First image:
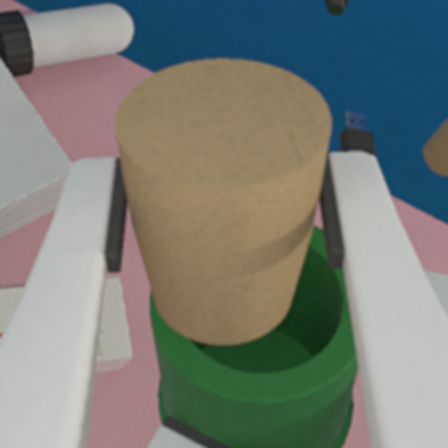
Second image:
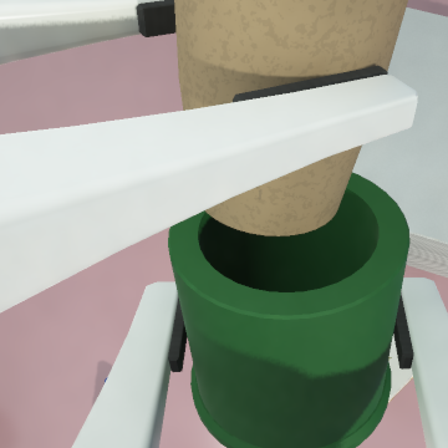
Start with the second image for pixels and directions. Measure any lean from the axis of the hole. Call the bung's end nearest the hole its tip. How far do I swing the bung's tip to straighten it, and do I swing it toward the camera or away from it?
3°, away from the camera
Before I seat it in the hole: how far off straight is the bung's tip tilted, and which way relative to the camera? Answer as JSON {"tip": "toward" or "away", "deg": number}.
{"tip": "toward", "deg": 3}
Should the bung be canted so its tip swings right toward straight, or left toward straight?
Right
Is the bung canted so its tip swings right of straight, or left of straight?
Left
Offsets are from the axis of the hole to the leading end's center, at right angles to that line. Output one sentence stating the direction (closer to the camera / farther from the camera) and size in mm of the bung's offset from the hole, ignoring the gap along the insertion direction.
The bung is 5.5 mm farther from the camera.
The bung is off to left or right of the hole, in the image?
Left
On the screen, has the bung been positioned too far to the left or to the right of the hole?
It has been positioned too far to the left.
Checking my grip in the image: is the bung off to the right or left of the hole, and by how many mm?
Left, 3.0 mm
